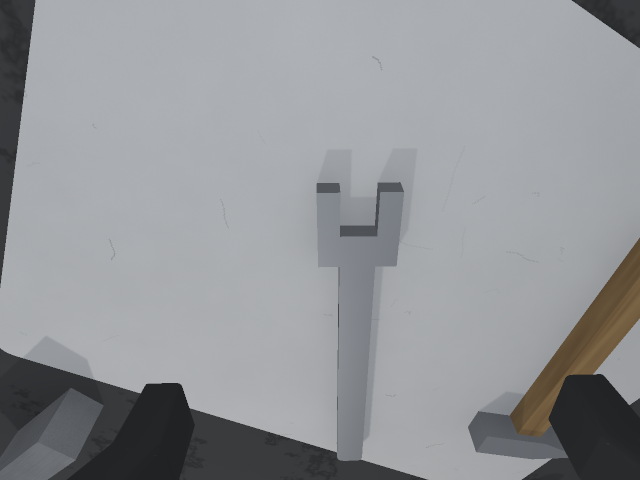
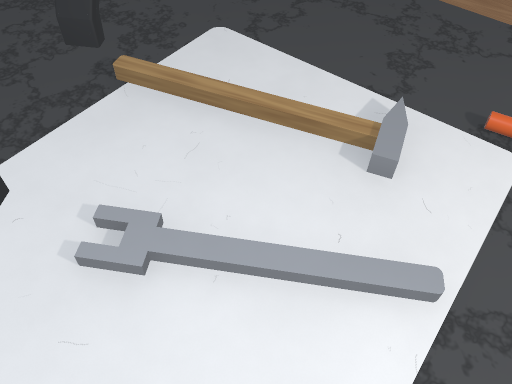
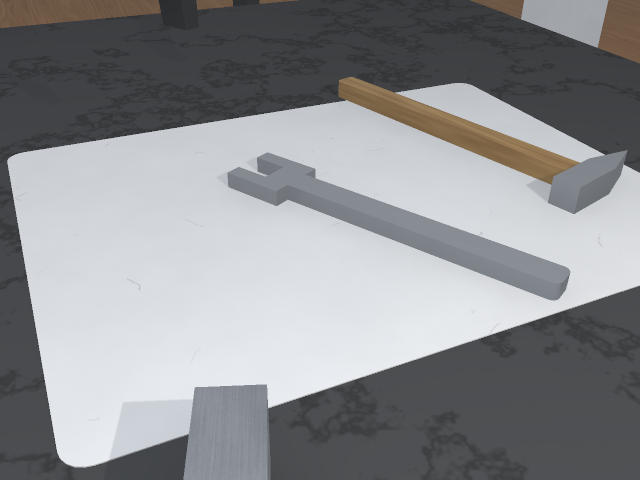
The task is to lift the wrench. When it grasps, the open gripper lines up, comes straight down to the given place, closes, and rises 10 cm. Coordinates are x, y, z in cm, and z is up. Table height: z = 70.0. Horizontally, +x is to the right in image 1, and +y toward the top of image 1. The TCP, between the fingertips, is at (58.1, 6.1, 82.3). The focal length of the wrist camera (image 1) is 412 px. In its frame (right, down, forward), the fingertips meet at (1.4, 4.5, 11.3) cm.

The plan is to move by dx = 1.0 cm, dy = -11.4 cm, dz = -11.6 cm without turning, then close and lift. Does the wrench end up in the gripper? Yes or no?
Yes

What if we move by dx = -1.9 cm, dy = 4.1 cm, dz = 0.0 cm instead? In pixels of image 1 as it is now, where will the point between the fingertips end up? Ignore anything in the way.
(297, 285)

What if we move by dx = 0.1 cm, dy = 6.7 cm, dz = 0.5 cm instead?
(403, 185)
